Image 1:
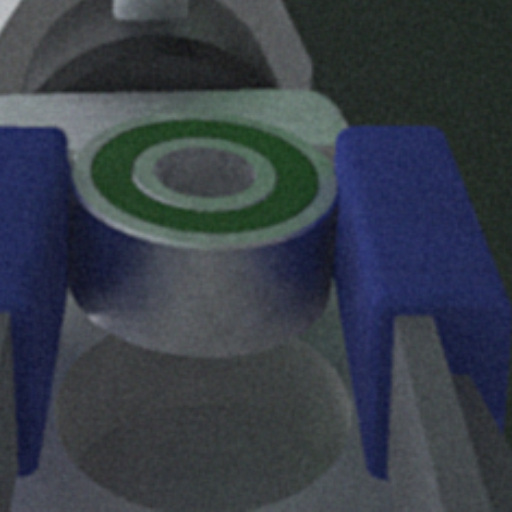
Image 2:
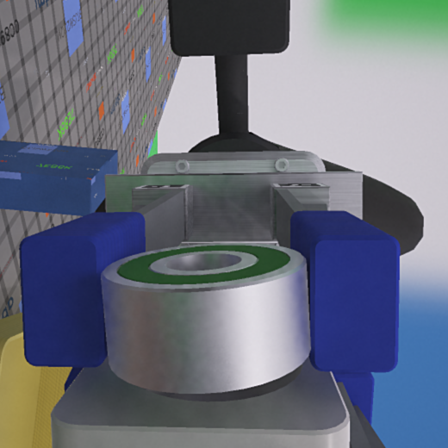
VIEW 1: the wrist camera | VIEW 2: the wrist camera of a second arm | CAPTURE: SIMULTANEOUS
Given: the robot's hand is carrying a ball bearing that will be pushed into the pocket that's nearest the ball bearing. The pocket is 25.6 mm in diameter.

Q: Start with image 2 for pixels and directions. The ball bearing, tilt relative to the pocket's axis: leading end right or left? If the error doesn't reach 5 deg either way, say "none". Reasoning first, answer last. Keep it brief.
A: Leading end at (209, 345)
10 mm back along its center line: (203, 266)
If it were straight, that would be at (208, 266)
The difference has a component of 4.5 px left
At about 8.22 px/mm, that's 4.5 / 8.22 = 0.5 mm
Its tail end leans asin(0.5 / 10) = 3° that way, so its leading end points right
=> none
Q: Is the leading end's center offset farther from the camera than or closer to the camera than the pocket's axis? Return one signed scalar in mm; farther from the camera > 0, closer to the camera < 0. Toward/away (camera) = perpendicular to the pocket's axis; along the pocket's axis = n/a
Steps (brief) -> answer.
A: Image 2: leading end at (209, 345), pocket at (213, 358)
Image 1: leading end at (198, 273), pocket at (202, 403)
Let g be the gap along the axis, d the offset away from image 2's camera, and s the offset to the right in image 2
s ≈ -0.5 mm
In image 2 it looks 1.5 mm out along the axis: 0.92 g + 0.38 d = 1.5
In image 1 it looks 11.2 mm out along the axis: 0.78 g - 0.63 d - 0.05 s = 11.2
Solving: g = 5.9 mm, d = -10.4 mm
=> -10.4
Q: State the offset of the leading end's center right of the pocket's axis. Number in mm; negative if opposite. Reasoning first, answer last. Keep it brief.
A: Leading end at (209, 345), pocket at (213, 358)
Gap along the axis ≈ 6.0 mm
Pushed straight in, it lands at (210, 392)
Its miss has a component of 3.5 px left
Scale that way ≈ 7.41 px/mm
Offset = 3.5 / 7.41 = 0.5 mm
=> -0.5
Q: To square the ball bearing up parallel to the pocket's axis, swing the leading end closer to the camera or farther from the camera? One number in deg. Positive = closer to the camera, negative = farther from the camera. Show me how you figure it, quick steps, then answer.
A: Leading end at (209, 345)
10 mm back along its center line: (203, 266)
If it were straight, that would be at (208, 266)
The difference has a component of 0.1 px closer to the camera
At about 1.79 px/mm, that's 0.1 / 1.79 = 0.1 mm
Its tail end leans asin(0.1 / 10) = 1° that way, so its leading end points farther from the camera
=> +1
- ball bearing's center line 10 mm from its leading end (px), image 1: (204, 177)
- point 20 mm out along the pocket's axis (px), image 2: (211, 222)
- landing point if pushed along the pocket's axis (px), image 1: (198, 328)
